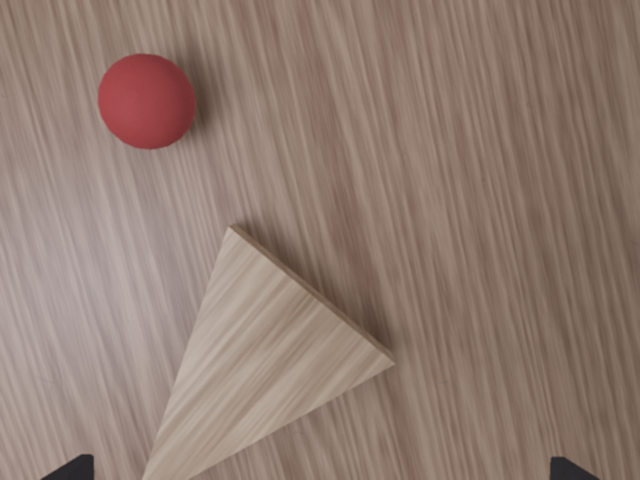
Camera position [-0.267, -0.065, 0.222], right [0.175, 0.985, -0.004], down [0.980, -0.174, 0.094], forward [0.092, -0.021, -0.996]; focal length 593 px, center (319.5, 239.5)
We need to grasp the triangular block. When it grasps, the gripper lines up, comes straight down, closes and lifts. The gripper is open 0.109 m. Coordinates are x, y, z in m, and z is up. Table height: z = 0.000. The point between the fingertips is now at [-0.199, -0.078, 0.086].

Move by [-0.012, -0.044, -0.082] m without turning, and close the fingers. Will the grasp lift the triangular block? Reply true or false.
false

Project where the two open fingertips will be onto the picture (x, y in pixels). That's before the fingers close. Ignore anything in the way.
[57, 355] and [345, 356]

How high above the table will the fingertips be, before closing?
0.003 m
